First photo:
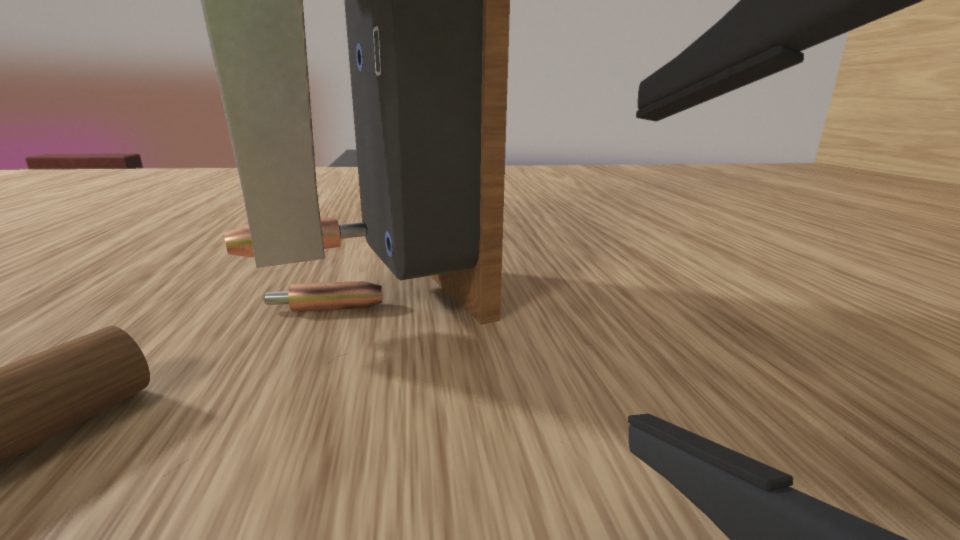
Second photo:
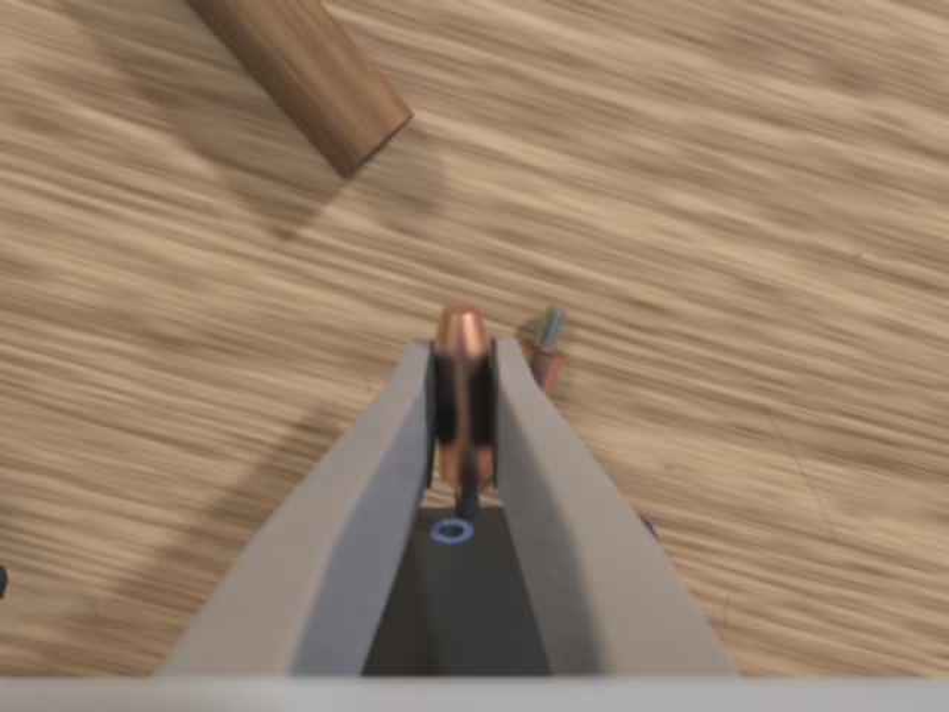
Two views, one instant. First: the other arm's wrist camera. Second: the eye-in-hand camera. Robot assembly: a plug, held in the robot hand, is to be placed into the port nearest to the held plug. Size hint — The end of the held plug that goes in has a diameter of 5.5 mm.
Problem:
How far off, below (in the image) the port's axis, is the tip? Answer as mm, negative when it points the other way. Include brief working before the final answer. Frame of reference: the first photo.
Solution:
Tip at [366, 229], port at [388, 244]
Gap along the axis ≈ 7.4 mm
Pushed straight in, it lands at [385, 227]
Its miss has a component of 17.5 px up in the image
Scale that way ≈ 2.55 px/mm
Offset = 17.5 / 2.55 = 6.9 mm
=> -6.9
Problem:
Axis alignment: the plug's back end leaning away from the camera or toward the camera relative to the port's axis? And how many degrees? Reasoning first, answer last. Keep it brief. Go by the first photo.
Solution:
If it were straight, the plug would be seen about 78° from end-on
It's seen about 77° from end-on
Its back end leans 78 - 77 = 1° toward the camera, so its tip points away from the camera
=> Toward, 1 deg
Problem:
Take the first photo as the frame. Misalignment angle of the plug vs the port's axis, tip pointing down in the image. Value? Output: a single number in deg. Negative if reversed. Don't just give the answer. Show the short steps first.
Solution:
Tip at [366, 229]
30 mm back along its center line: [282, 237]
If it were straight, that would be at [282, 238]
The difference has a component of 0.4 px up in the image
At about 2.8 px/mm, that's 0.4 / 2.8 = 0.1 mm
Its back end leans asin(0.1 / 30) = 0° that way
=> 0
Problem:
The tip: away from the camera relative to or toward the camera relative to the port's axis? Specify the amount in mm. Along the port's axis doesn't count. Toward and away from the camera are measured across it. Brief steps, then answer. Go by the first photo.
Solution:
The first photo: tip at [366, 229], port at [388, 244]
The second photo: tip at [467, 516], port at [451, 531]
Let g be the gap along the axis, d the offset away from the first photo's camera, and s the offset downward in the first photo
s ≈ -6.8 mm
In the first photo it looks 7.6 mm out along the axis: 0.97 g + 0.24 d = 7.6
In the second photo it looks 3.7 mm across the axis (right is positive): 0.97 d - 0.24 s = 3.7
Solving: g = 7.3 mm, d = 2.1 mm
=> Away, 2.1 mm
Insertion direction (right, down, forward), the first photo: [0.89, -0.14, 0.42]
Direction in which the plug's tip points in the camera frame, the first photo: [0.89, -0.14, 0.44]
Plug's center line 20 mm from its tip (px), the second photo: [464, 435]
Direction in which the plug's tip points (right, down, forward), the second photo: [0.03, 0.94, 0.33]
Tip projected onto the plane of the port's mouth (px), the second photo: [468, 545]
